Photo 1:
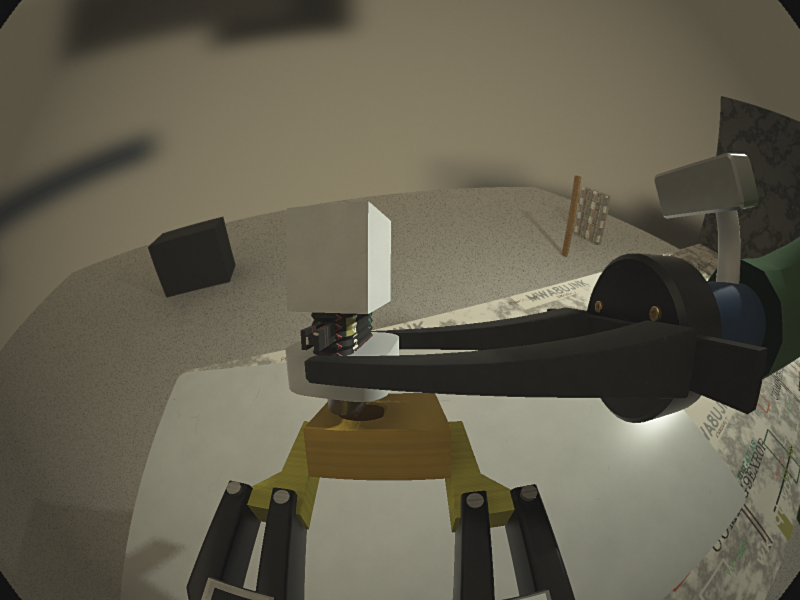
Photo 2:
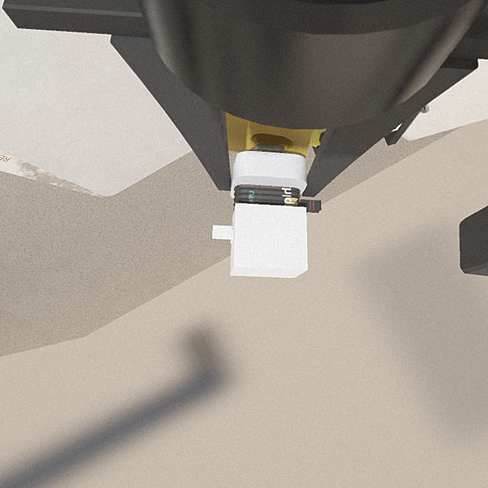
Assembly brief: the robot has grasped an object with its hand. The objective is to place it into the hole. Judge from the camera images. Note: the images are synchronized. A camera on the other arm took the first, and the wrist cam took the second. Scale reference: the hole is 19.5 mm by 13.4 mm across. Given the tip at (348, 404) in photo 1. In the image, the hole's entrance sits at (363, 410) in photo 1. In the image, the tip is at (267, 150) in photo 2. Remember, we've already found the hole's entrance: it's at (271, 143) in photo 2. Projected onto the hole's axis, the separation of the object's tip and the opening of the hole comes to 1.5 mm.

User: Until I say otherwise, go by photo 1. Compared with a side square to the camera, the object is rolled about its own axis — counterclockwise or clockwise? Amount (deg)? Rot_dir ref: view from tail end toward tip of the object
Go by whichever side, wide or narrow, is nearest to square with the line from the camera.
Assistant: clockwise, 19°
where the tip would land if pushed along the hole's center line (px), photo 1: (348, 408)
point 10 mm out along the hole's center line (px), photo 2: (268, 162)
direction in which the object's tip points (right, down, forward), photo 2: [0.02, -0.97, 0.25]

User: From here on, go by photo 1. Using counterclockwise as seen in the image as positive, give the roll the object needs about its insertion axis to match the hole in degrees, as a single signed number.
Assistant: 8

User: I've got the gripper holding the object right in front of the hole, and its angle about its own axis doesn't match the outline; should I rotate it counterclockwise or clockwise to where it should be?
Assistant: Rotate it 8° counterclockwise.
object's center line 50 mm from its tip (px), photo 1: (344, 248)
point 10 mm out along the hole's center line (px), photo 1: (362, 380)

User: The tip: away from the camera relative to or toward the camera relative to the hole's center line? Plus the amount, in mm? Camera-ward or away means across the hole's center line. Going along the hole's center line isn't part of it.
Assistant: away, 2.5 mm

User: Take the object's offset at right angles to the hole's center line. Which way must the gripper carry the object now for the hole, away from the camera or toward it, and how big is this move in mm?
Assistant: Toward the camera, 2.5 mm.
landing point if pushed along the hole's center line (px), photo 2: (268, 147)
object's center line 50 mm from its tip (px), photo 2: (266, 250)

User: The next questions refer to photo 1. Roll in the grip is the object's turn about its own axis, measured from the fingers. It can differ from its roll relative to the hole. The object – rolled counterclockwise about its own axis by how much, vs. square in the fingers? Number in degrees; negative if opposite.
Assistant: -6

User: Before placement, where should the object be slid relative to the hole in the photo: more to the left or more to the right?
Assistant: It should be slid more to the right.

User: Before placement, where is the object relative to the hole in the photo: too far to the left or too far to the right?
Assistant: It's too far to the left.

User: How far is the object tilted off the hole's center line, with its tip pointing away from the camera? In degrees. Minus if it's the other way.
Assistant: 9

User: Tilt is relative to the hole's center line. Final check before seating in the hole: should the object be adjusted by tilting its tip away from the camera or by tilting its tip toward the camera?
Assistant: It should be adjusted by tilting its tip 9° toward the camera.
